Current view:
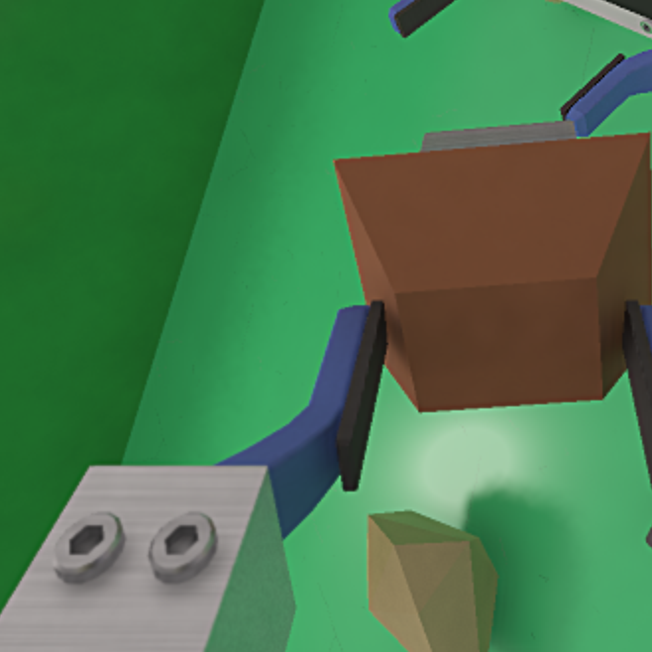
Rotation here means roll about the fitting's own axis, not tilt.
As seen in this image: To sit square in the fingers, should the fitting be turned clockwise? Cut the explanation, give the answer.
yes

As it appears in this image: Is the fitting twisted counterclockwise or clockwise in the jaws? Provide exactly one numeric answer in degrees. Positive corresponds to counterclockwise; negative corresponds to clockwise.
6

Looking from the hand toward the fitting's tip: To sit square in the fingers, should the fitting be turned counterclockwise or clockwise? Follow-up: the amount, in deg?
clockwise, 6 deg
